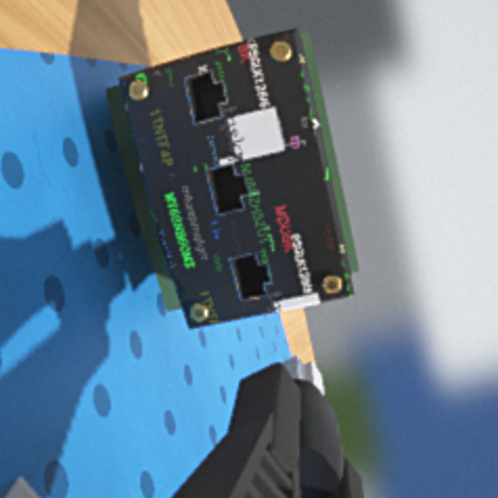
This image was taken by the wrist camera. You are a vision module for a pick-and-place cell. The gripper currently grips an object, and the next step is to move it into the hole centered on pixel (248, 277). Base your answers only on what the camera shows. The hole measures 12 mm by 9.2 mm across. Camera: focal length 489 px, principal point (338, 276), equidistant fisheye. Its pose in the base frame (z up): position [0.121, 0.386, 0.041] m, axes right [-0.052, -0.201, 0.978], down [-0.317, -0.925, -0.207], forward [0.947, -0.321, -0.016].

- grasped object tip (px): (297, 376)
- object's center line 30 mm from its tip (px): (302, 453)
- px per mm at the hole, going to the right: 3.7
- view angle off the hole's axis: 20°
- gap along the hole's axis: 17.0 mm
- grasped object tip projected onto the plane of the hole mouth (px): (298, 346)

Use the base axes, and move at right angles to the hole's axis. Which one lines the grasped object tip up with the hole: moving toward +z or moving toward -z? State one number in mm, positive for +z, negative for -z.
-8.5

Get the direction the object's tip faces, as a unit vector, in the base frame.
[1.00, 0.03, -0.05]

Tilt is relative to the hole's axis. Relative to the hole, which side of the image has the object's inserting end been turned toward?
Left

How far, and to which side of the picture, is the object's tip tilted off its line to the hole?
3° to the left

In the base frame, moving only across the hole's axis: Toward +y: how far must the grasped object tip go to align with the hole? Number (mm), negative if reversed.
23.2

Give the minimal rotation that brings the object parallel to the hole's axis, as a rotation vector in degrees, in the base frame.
[0, -3, -2]

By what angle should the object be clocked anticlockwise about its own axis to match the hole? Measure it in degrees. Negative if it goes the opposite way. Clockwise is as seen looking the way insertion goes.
-16

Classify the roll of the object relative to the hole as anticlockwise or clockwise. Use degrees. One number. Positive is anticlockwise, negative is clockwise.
16

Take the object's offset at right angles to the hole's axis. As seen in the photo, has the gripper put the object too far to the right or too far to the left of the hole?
It has put it too far to the right.

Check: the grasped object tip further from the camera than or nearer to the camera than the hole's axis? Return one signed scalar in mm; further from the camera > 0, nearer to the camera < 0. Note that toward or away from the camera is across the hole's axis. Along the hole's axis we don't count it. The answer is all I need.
17.8

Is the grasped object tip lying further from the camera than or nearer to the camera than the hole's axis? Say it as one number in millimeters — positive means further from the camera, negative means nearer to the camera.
17.8
